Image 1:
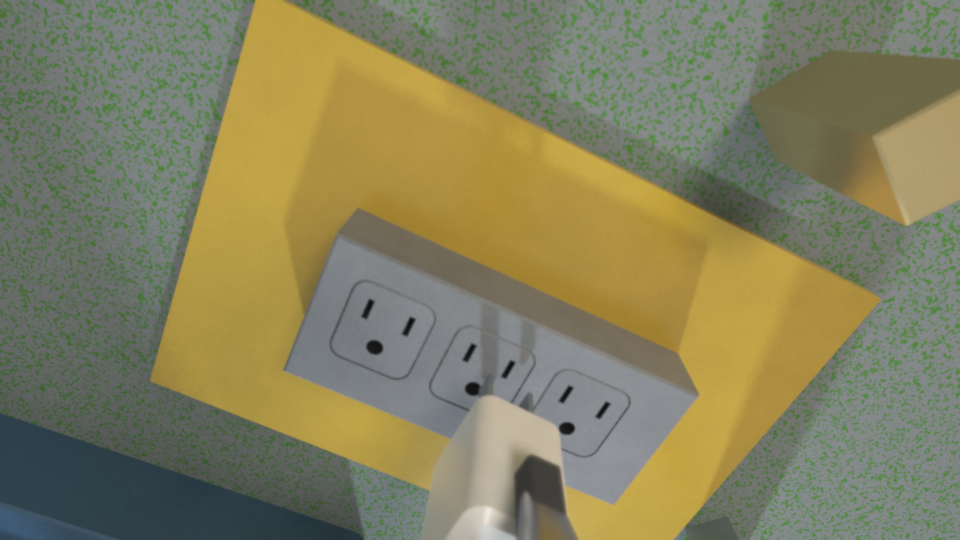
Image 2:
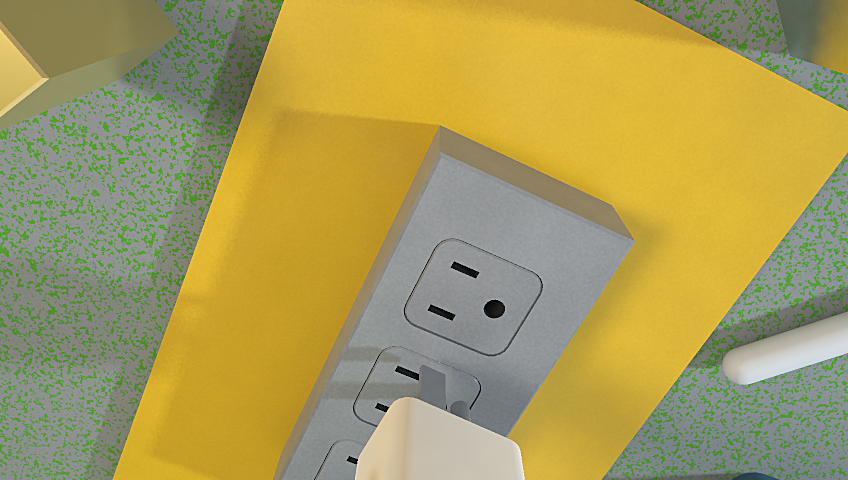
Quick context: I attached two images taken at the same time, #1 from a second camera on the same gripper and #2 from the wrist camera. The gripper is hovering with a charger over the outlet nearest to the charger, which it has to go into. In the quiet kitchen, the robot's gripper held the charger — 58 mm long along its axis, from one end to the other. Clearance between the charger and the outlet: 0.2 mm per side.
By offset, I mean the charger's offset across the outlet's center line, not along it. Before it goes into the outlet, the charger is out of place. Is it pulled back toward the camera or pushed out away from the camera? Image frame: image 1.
Pushed out

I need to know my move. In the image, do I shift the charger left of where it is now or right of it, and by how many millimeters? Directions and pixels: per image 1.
Left of it, 5.2 mm

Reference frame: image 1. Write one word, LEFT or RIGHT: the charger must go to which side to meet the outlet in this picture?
LEFT

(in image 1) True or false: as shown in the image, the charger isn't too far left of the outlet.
True

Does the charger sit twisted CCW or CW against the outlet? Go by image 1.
It sits twisted 3° CW.

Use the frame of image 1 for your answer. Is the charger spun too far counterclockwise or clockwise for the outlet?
Clockwise
